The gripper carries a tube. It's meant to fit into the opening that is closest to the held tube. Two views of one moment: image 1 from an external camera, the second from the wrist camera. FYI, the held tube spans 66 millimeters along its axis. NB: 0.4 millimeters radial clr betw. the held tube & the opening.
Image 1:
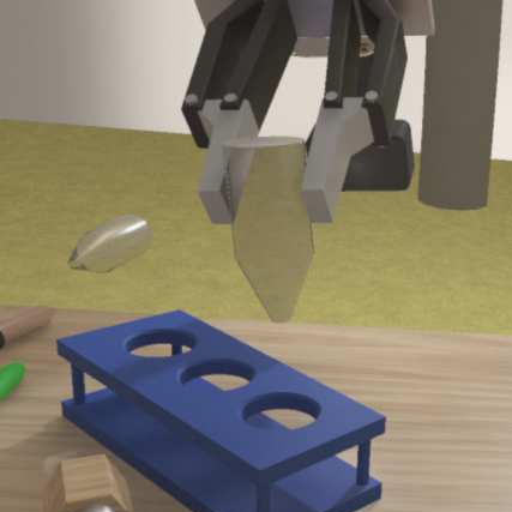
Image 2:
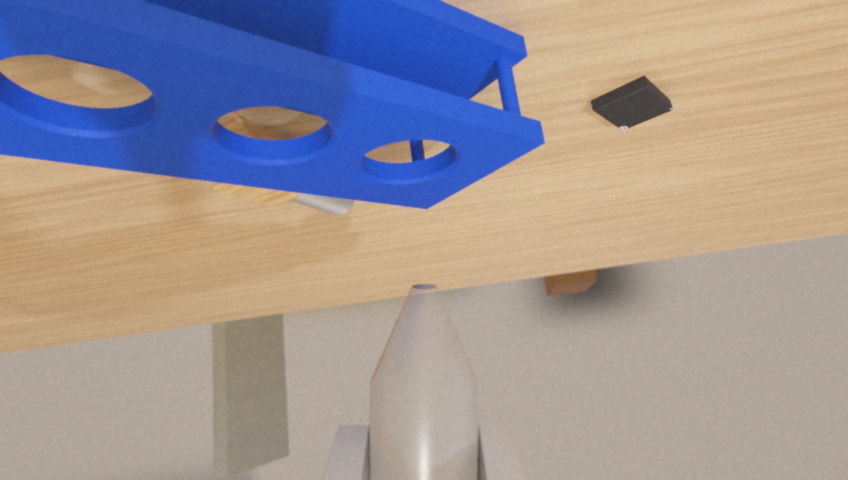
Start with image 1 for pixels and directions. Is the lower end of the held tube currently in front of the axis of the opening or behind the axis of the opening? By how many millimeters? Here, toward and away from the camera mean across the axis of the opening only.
Behind, 0.3 mm
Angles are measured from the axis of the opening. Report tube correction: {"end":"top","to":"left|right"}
{"end":"top","to":"right"}
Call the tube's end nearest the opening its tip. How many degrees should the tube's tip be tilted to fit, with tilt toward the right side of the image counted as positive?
-6°
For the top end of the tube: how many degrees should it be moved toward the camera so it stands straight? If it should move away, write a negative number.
+4°
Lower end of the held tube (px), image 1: (281, 320)
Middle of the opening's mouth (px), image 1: (280, 410)
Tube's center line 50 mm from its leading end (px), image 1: (268, 186)
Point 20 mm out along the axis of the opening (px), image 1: (280, 362)
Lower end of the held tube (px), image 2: (424, 286)
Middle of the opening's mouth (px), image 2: (409, 164)
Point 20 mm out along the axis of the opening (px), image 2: (416, 227)
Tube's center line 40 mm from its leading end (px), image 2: (424, 440)
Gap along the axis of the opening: 37.3 mm
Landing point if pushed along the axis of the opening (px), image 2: (408, 163)
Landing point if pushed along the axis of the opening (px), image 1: (280, 410)
